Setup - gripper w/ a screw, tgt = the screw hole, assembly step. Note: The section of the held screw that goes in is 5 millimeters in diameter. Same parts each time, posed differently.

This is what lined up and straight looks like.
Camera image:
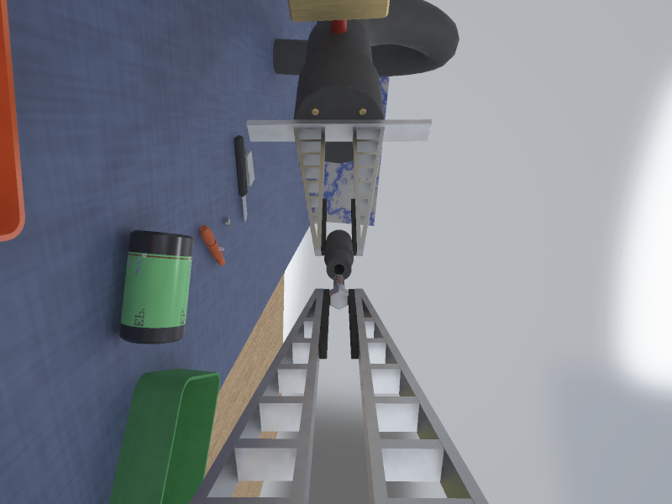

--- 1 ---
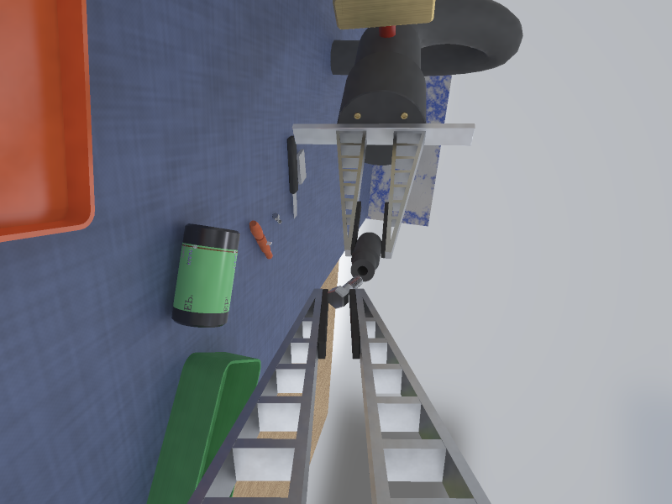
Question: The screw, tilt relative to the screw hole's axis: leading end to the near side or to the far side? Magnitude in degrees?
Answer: Near side, 5.5°
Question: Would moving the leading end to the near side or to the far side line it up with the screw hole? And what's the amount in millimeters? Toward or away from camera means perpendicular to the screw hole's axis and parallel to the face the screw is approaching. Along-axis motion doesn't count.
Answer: Far side, 4.2 mm
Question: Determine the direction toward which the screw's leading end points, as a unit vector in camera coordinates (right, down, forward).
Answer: [0.49, -0.32, 0.81]

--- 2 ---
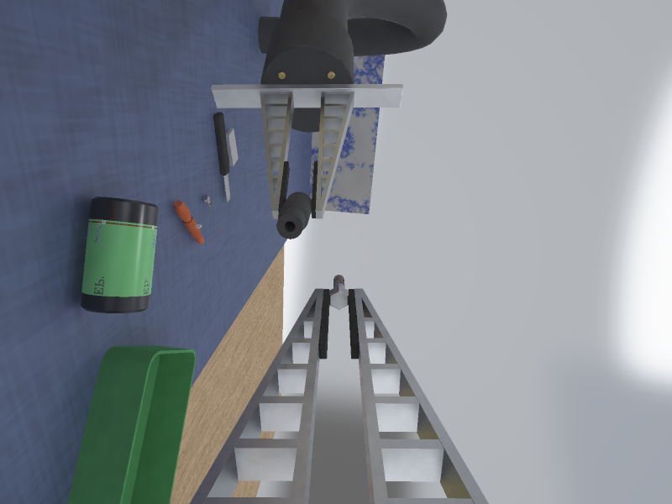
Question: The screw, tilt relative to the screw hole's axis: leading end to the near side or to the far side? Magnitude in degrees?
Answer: Far side, 1.0°
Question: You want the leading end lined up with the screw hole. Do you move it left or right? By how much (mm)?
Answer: Left, 26.6 mm
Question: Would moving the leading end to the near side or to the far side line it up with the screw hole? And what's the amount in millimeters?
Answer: Near side, 16.5 mm
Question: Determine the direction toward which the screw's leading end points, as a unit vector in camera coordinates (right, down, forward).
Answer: [0.01, -0.34, 0.94]

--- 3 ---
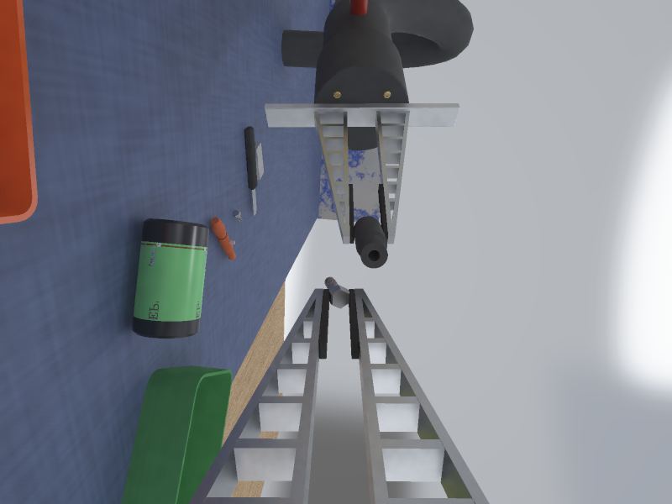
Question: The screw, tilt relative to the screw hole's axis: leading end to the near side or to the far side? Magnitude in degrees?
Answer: Far side, 2.8°
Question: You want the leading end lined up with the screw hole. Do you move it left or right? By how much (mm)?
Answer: Right, 21.0 mm
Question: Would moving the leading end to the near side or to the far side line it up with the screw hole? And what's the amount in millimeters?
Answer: Near side, 9.7 mm
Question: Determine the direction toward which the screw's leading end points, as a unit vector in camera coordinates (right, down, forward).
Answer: [-0.23, -0.26, 0.94]

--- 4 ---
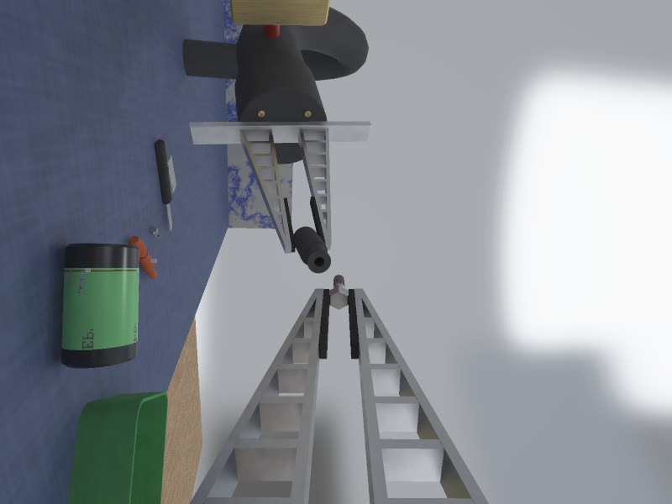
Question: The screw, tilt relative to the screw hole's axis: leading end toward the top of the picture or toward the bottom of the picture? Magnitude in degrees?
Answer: Up, 0.6°
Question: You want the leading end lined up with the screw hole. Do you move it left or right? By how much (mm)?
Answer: Left, 4.2 mm
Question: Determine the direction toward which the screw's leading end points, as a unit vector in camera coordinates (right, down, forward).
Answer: [0.01, -0.34, 0.94]

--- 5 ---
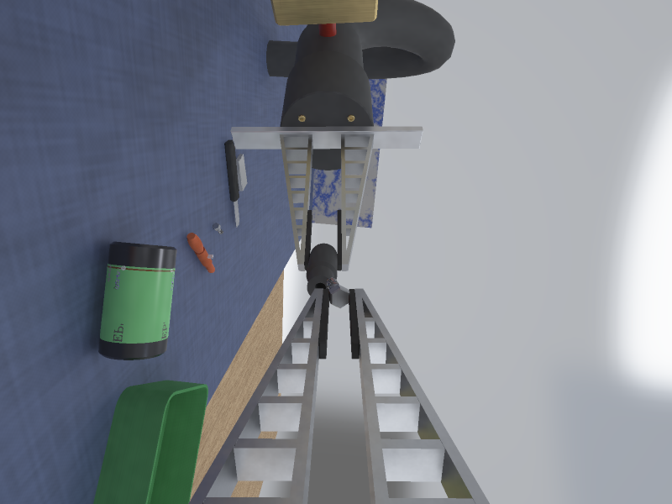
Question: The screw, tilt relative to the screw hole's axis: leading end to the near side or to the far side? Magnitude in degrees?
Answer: Far side, 7.1°
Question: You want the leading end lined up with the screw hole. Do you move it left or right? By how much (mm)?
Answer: Left, 5.0 mm
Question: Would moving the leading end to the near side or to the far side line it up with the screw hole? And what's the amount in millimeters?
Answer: Far side, 3.4 mm
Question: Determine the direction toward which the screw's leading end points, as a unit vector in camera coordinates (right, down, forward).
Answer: [-0.18, -0.23, 0.96]
